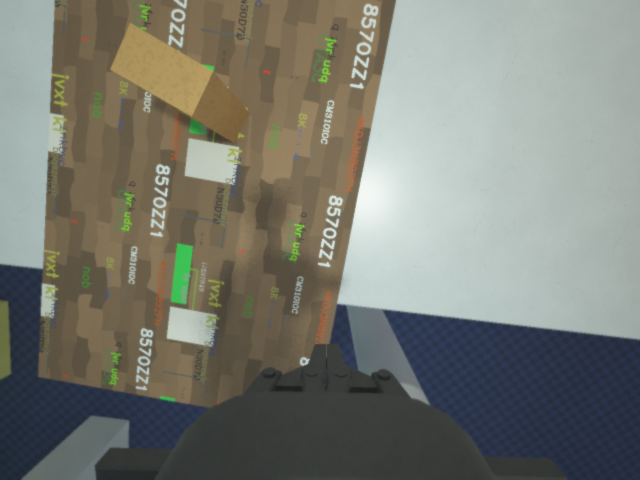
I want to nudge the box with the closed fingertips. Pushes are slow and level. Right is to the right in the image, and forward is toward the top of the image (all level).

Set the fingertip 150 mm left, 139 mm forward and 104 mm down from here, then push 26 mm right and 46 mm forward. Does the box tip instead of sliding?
Yes
